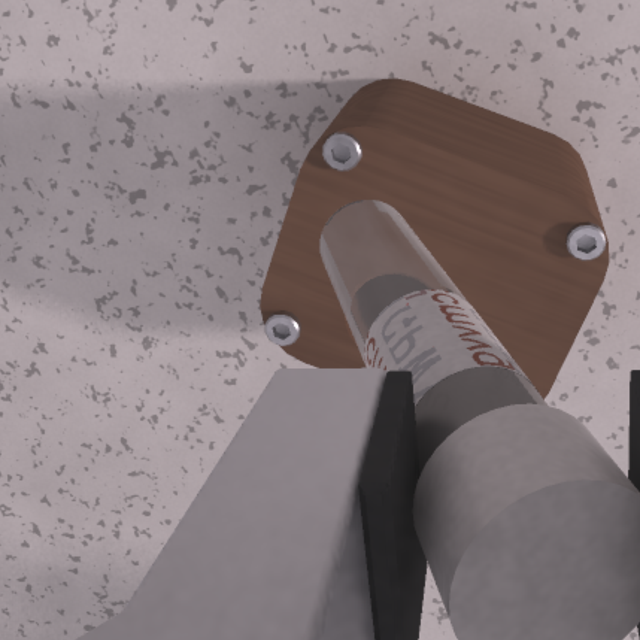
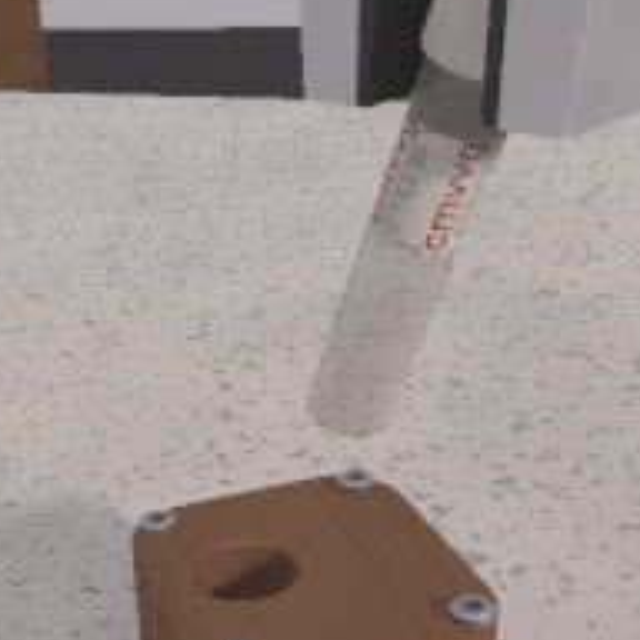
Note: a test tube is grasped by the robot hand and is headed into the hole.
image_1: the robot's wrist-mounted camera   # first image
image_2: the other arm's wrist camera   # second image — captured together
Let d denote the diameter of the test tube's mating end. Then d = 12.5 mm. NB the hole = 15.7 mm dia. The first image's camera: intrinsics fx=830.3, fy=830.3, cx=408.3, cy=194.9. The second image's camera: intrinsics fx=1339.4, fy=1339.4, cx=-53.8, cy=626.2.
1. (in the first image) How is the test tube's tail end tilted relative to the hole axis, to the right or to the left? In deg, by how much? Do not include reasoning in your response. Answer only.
18 degrees right
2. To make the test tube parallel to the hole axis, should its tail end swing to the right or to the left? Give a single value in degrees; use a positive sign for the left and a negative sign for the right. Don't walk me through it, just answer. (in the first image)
18
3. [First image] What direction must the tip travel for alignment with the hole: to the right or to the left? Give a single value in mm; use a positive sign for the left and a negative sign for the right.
-8.1
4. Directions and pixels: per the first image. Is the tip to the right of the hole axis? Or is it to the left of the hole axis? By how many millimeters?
8.1 mm left
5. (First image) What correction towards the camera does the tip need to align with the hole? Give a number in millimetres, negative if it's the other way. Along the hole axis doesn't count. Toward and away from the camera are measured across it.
-20.0
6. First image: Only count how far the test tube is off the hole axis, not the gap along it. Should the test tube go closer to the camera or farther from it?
Farther
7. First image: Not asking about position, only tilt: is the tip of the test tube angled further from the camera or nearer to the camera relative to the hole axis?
Further
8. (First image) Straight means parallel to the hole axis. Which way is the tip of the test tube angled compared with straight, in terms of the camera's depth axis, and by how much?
Away from the camera, 9°
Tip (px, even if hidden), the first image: x=363, y=241
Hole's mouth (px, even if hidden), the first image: x=395, y=318
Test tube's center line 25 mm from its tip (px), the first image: x=407, y=316
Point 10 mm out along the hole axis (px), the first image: x=387, y=349
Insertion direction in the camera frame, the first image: [0.11, -0.34, 0.94]
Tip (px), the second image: x=346, y=412
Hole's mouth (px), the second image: x=243, y=569
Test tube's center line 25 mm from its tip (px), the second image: x=399, y=273
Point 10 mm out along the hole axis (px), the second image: x=241, y=512
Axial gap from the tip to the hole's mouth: 18.0 mm
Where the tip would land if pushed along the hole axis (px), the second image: x=345, y=515
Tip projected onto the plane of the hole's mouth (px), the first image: x=381, y=196
